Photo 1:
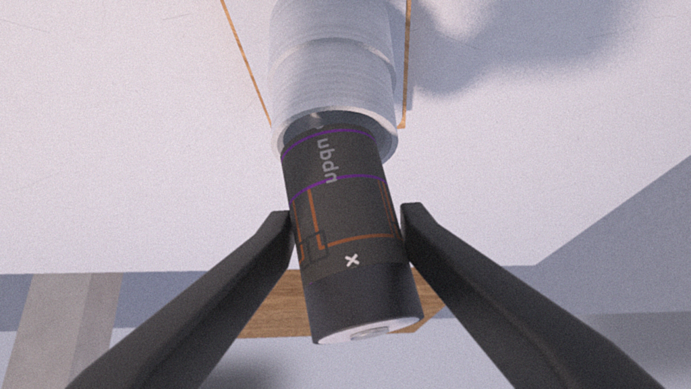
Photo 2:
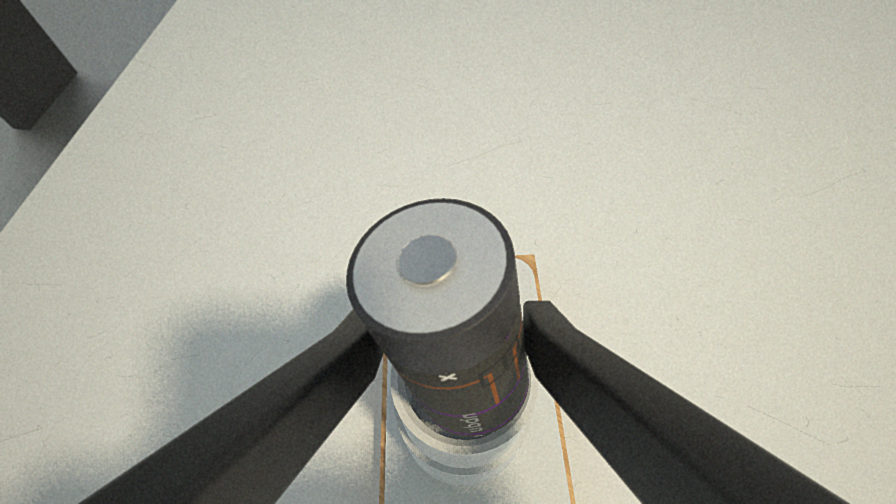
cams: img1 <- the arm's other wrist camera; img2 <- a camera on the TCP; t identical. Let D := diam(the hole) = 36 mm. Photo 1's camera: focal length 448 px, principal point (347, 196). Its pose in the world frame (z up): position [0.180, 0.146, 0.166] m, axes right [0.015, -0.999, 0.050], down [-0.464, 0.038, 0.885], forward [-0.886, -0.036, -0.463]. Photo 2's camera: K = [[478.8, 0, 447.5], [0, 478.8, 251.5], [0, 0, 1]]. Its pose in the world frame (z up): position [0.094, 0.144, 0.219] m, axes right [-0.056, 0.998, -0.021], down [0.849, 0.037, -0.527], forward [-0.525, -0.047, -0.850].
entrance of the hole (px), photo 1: (334, 146)
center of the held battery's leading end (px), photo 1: (328, 150)
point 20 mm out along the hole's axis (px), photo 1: (337, 197)
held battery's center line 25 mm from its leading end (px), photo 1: (343, 217)
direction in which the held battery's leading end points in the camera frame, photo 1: [-0.21, -0.89, 0.40]
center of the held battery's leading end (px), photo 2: (472, 378)
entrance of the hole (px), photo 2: (464, 375)
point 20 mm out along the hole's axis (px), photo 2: (464, 352)
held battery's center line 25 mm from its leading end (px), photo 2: (458, 342)
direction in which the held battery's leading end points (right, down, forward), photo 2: [0.18, 0.58, 0.80]
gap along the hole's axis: 3 mm
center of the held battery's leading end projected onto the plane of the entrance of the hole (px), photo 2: (471, 381)
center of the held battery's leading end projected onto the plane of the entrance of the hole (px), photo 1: (327, 143)

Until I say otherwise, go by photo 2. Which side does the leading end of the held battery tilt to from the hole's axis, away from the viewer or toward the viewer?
toward

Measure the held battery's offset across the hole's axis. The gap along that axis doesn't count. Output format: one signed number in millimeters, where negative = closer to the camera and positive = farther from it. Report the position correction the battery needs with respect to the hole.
2

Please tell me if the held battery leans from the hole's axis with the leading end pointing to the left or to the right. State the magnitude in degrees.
9° right

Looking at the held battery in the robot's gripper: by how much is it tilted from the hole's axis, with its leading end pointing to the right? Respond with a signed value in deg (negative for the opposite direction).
+9
